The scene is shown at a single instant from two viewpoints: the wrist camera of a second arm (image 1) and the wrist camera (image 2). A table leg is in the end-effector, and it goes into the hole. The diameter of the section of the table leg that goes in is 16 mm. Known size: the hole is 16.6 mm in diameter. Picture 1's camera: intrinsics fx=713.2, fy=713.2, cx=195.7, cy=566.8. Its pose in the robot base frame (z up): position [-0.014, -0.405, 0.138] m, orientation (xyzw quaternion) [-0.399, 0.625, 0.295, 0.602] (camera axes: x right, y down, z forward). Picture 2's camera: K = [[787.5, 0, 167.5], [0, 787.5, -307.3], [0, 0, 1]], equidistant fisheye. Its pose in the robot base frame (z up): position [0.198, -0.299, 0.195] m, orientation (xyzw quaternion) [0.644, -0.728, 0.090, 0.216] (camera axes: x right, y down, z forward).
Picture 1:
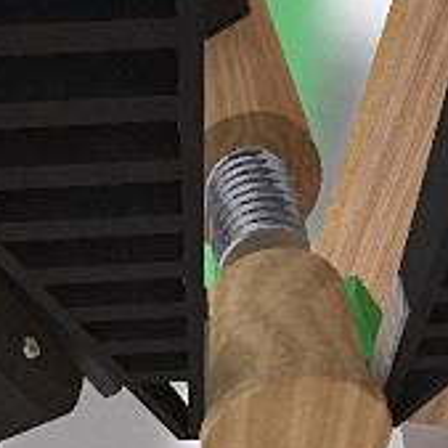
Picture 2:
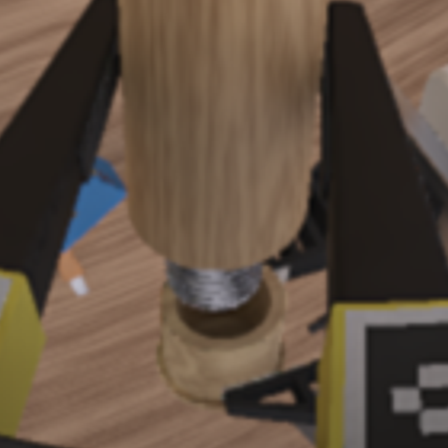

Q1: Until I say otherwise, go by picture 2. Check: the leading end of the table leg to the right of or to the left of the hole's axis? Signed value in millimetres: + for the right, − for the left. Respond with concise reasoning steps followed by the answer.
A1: Leading end at (213, 272), hole at (223, 300)
Gap along the axis ≈ 11.1 mm
Pushed straight in, it lands at (213, 302)
Its miss has a component of 9.7 px to the left
Scale that way ≈ 5.86 px/mm
Offset = 9.7 / 5.86 = 1.7 mm
So: -1.7
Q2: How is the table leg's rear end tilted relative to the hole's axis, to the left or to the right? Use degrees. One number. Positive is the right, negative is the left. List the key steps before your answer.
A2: Leading end at (213, 272)
50 mm back along its center line: (221, 71)
If it were straight, that would be at (216, 65)
The difference has a component of 5.3 px to the right
At about 8.25 px/mm, that's 5.3 / 8.25 = 0.6 mm
Its rear end leans asin(0.6 / 50) = 1° that way, so its leading end points to the left
So: 1
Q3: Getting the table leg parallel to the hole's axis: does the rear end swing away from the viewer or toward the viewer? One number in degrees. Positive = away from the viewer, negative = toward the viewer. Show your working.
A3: If it were straight, the table leg would be seen about 31° from end-on
It's seen about 30° from end-on
Its rear end leans 31 - 30 = 1° toward the viewer, so its leading end points away from the viewer
So: 1
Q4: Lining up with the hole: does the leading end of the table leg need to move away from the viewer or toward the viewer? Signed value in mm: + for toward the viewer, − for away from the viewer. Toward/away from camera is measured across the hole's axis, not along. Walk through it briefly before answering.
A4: Picture 2: leading end at (213, 272), hole at (223, 300)
Picture 1: leading end at (265, 272), hole at (273, 311)
Let g be the gap along the axis, d the offset away from picture 2's camera, and s the offset to the right in picture 2
s ≈ -1.7 mm
In picture 2 it looks 4.9 mm out along the axis: 0.48 g + 0.87 d + 0.01 s = 4.9
In picture 1 it looks 5.9 mm out along the axis: 0.65 g + 0.11 d + 0.75 s = 5.9
Solving: g = 11.1 mm, d = -0.5 mm
So: -0.5
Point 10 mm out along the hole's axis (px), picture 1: (266, 267)
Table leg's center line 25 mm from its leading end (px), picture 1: (247, 179)
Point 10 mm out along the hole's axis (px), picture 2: (224, 272)
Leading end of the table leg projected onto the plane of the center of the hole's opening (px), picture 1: (273, 320)
